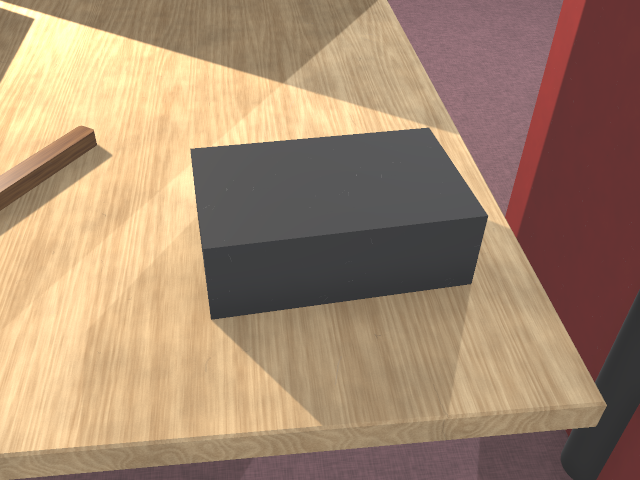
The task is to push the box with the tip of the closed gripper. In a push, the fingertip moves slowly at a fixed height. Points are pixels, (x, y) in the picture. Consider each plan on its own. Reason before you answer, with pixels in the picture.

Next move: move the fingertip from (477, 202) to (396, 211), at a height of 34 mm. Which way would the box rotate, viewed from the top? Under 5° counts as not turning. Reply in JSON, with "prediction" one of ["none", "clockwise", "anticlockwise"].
Center of mass: (329, 215)
Looking along the push, its line passes 2 mm left of the center of mass.
That leaves almost no lever to turn it.
Answer: {"prediction": "none"}

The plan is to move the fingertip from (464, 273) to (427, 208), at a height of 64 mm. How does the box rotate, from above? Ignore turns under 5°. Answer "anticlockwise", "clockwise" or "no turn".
Center of mass: (329, 215)
Looking along the push, its line passes 71 mm right of the center of mass.
Pushing on the right turns it counterclockwise.
Answer: anticlockwise

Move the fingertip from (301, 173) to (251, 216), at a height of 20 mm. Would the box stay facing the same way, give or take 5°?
Center of mass: (329, 215)
Looking along the push, its line passes 67 mm right of the center of mass.
Pushing on the right turns it counterclockwise.
Answer: No

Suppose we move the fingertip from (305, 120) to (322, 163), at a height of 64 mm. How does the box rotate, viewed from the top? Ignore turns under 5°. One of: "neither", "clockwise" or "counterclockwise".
Center of mass: (329, 215)
Looking along the push, its line passes 2 mm left of the center of mass.
That leaves almost no lever to turn it.
Answer: neither
